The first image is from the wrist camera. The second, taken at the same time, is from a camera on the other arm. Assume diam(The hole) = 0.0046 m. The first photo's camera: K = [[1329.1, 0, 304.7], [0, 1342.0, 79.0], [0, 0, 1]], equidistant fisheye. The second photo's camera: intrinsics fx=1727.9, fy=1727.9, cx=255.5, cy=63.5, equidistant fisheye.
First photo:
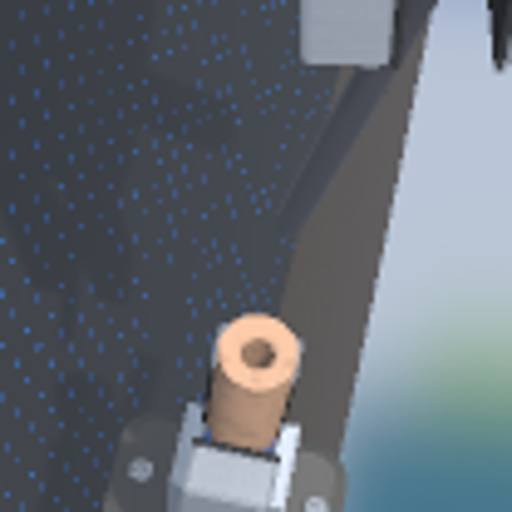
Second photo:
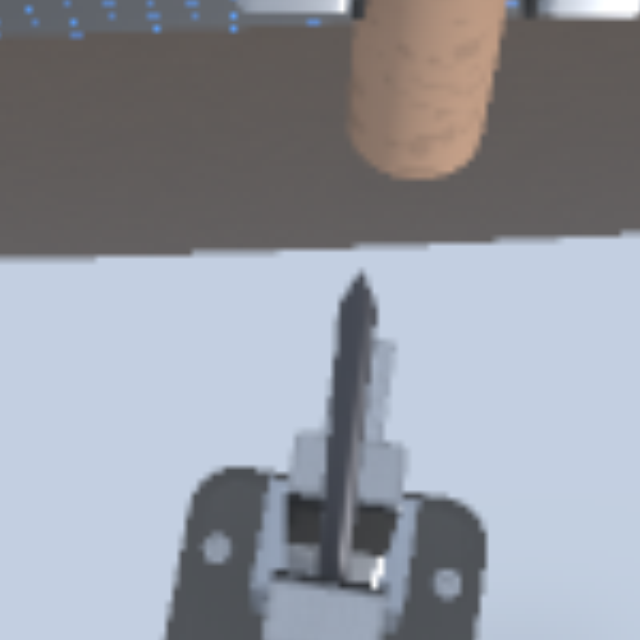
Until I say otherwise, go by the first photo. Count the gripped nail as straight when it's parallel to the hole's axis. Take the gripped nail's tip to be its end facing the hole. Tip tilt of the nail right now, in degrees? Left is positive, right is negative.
+9.1°
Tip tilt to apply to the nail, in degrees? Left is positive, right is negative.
-9.1°
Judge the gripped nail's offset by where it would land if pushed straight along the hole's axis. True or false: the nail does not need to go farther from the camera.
True
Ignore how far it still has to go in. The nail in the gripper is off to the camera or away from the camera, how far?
Away from the camera, 3.1 mm.
